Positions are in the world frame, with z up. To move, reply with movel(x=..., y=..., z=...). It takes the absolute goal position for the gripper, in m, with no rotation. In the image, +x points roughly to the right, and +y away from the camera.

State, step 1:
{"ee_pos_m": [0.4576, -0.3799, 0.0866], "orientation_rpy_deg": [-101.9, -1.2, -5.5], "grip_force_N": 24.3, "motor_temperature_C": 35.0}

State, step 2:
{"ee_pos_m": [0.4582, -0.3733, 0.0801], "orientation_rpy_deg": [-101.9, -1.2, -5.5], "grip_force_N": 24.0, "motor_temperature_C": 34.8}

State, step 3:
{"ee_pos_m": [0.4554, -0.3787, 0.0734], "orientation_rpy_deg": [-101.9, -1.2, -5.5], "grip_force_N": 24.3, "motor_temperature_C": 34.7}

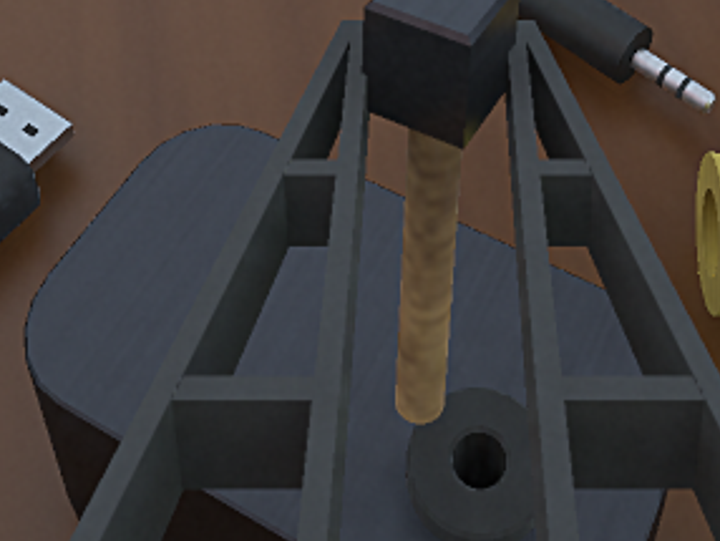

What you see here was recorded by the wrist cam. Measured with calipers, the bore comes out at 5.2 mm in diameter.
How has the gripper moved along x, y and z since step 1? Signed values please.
[-0.0022, 0.0012, -0.0132]
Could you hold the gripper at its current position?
movel(x=0.4554, y=-0.3787, z=0.0734)
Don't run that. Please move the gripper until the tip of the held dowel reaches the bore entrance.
movel(x=0.4609, y=-0.3816, z=0.0678)
